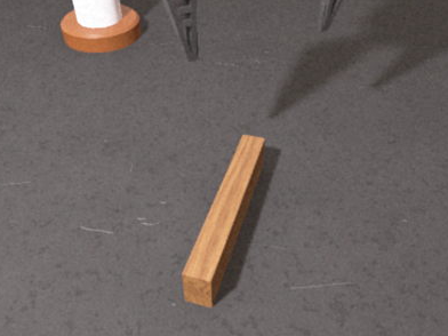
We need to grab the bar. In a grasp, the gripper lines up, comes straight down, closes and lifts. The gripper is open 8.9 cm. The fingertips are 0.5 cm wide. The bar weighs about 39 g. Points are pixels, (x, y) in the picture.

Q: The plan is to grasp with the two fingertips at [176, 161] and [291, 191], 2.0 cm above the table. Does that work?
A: Yes
